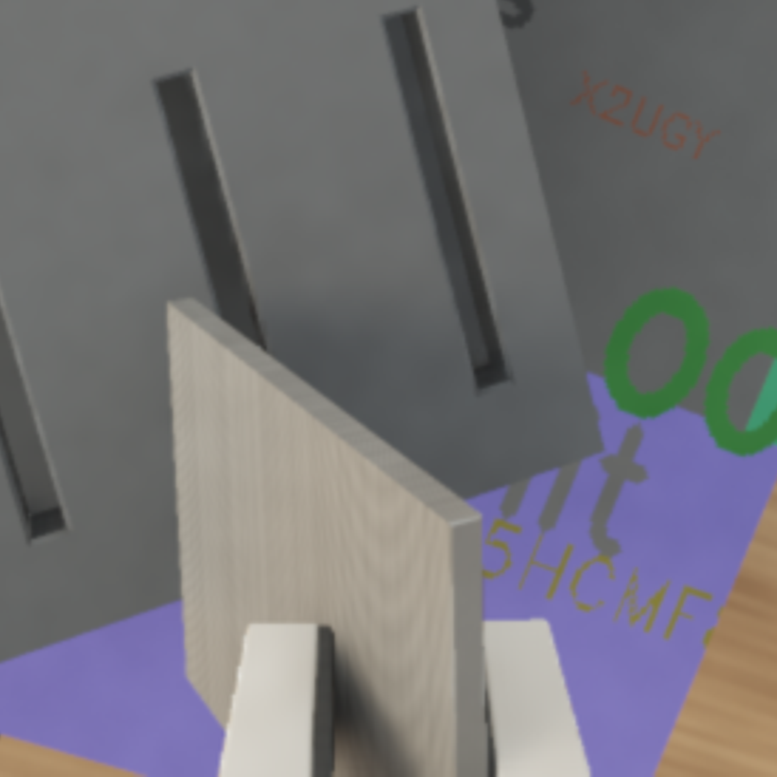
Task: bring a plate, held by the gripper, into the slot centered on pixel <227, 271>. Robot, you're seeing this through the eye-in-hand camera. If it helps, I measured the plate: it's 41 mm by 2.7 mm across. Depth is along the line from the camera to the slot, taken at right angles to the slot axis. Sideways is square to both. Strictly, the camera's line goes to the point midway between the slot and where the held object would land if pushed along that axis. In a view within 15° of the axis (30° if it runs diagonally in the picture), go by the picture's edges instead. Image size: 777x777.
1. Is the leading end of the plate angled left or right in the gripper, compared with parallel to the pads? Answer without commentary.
left
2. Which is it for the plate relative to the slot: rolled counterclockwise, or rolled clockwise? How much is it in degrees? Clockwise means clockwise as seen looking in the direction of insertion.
12 degrees clockwise
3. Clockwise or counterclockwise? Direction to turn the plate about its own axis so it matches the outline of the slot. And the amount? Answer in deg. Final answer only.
12 degrees counterclockwise
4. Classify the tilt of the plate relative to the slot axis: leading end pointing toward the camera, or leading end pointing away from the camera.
toward
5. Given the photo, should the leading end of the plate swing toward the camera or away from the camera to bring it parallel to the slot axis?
away
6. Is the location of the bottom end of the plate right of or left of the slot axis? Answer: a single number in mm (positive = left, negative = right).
13
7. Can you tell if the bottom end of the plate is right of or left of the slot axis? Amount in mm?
13 mm left
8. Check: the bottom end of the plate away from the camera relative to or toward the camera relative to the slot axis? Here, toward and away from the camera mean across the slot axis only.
away
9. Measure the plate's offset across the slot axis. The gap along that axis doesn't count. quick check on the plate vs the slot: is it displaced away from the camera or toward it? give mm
away from the camera, 19 mm
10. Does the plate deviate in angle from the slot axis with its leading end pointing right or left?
left
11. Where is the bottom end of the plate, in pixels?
[188, 489]
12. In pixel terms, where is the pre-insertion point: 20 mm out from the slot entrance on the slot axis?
[257, 314]
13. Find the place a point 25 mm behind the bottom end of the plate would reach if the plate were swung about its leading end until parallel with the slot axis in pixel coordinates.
[220, 582]
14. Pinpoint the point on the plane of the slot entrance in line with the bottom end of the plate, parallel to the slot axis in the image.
[186, 484]
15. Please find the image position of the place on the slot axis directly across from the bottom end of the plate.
[229, 275]
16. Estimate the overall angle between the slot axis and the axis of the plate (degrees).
13
